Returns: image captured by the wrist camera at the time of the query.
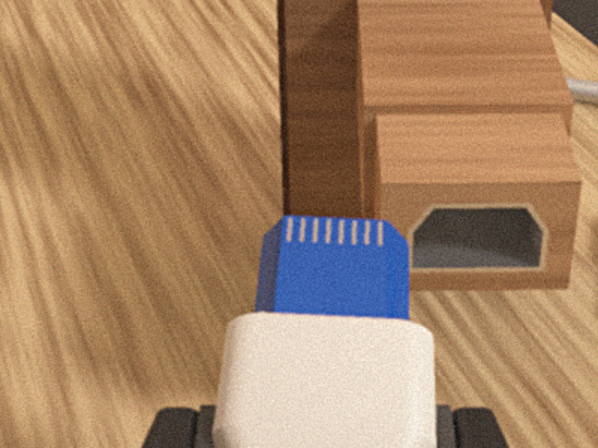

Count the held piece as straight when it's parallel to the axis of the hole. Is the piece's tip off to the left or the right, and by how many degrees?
The right, 5°
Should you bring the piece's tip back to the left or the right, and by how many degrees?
The left, 5°
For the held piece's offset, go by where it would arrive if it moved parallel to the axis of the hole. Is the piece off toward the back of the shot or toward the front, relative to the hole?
Toward the front
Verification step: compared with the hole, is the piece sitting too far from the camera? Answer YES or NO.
NO
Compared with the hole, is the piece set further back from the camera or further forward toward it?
Further forward
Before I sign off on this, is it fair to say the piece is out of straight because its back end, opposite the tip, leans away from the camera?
Yes
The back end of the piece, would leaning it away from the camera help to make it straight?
No
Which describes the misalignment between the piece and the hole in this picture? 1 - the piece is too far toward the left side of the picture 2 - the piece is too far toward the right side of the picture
1
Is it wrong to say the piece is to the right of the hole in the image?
Yes
